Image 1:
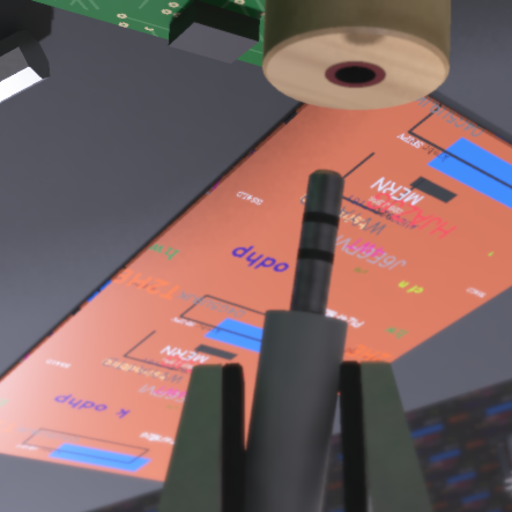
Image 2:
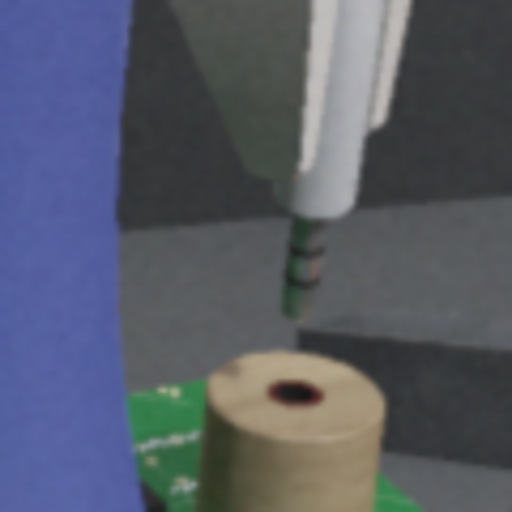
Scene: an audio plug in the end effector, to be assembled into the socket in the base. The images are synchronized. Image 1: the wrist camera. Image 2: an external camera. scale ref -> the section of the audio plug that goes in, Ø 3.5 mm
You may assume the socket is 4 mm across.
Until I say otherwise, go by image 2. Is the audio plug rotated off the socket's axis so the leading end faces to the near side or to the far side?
Far side
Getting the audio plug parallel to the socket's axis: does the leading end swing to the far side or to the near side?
Near side
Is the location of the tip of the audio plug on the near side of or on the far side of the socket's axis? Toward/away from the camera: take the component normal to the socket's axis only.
Near side
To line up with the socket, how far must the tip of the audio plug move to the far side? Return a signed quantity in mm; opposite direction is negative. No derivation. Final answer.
2.2
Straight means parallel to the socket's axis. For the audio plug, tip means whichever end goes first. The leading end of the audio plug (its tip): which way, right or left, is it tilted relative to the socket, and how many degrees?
Left, 2°
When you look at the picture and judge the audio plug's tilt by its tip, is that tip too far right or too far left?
The tip is too far left.
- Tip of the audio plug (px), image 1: (327, 172)
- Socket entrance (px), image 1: (355, 74)
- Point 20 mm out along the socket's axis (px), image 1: (348, 277)
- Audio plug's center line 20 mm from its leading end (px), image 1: (297, 379)
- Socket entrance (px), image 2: (295, 393)
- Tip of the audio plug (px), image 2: (296, 314)
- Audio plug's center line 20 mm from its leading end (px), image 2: (321, 142)
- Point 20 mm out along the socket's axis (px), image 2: (314, 211)
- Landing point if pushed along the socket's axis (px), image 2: (286, 403)
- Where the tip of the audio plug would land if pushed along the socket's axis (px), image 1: (331, 74)
